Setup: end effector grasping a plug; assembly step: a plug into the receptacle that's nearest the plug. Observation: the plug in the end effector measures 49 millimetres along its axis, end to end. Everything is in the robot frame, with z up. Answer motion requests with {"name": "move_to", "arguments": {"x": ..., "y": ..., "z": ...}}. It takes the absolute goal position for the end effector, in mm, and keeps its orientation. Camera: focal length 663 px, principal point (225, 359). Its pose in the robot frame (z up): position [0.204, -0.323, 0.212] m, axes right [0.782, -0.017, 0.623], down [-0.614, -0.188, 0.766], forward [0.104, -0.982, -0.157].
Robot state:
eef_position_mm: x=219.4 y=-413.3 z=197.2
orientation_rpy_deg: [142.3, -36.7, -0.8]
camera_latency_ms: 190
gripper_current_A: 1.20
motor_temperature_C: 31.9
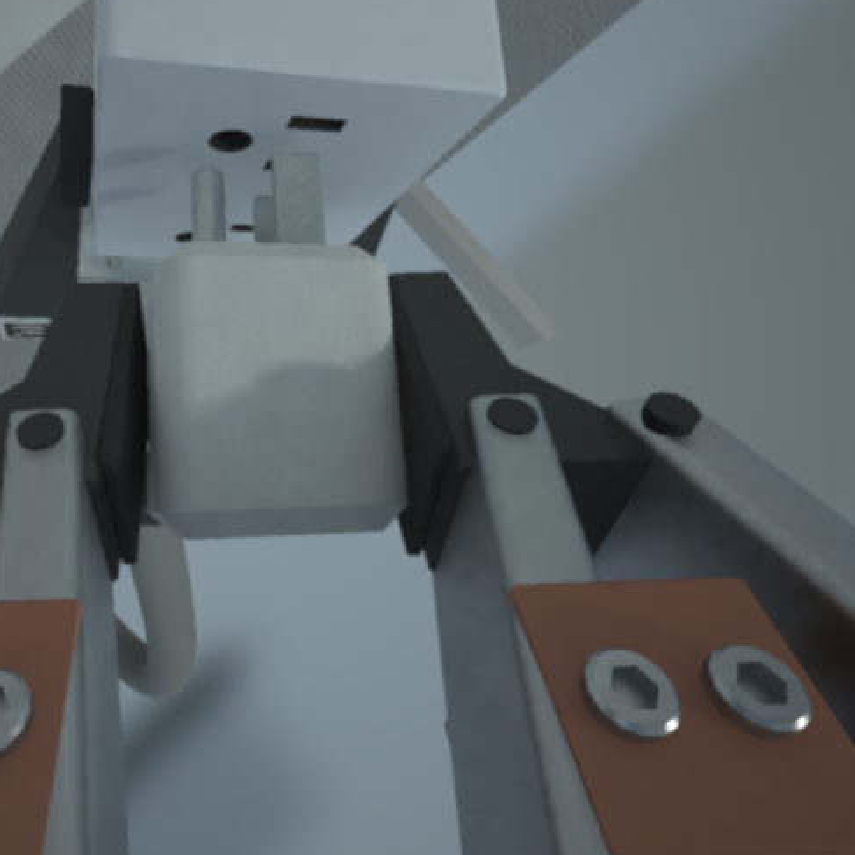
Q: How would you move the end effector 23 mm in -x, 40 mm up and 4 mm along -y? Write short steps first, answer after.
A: Now at x=219.4 y=-413.3 z=197.2
Move by x=-23.0 y=-4.0 z=40.0
x: 219.4 - 23.0 = 196.4
y: -413.3 - 4.0 = -417.3
z: 197.2 + 40.0 = 237.2
=> {"name": "move_to", "arguments": {"x": 196.4, "y": -417.3, "z": 237.2}}
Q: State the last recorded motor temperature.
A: 31.9 C
